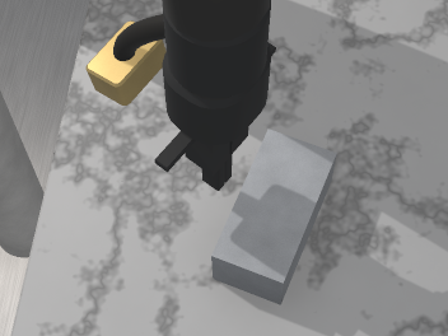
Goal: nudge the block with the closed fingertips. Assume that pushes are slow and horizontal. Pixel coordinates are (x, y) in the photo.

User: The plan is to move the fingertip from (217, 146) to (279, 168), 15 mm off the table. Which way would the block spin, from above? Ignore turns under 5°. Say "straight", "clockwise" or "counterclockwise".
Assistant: clockwise
